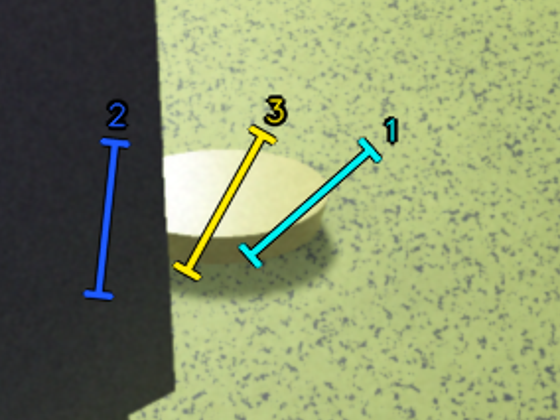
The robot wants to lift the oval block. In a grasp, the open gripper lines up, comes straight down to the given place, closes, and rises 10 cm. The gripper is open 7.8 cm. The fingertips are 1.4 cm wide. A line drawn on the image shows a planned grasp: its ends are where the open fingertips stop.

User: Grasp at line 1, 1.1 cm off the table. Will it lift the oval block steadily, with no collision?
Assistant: No
